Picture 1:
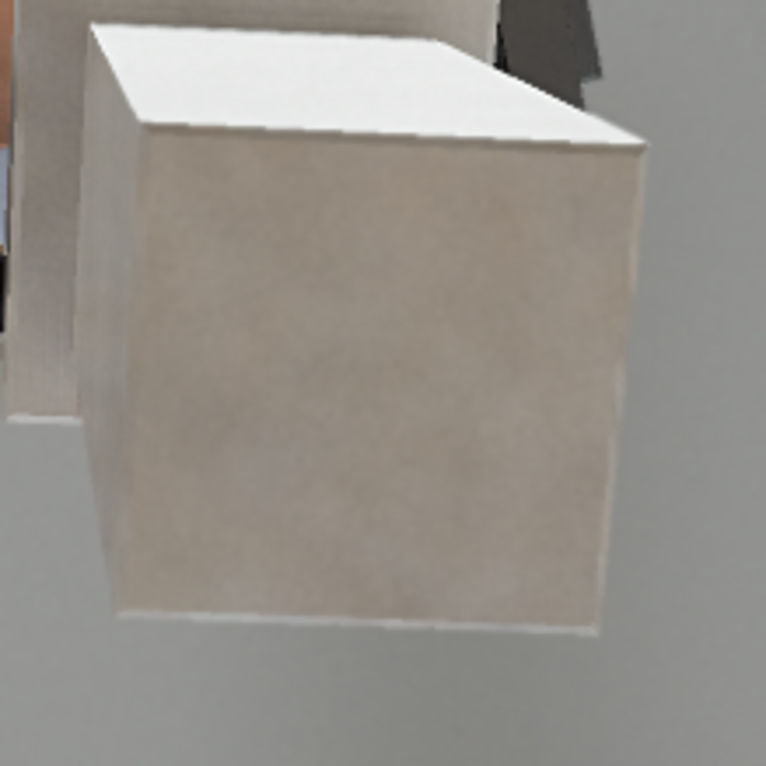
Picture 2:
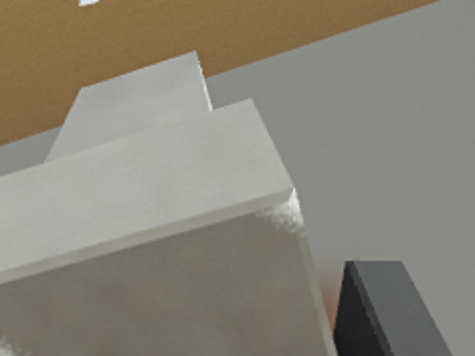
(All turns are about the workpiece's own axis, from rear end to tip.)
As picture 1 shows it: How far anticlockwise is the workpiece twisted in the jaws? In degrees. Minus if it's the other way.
-18
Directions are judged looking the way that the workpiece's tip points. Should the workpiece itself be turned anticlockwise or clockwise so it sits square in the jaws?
clockwise
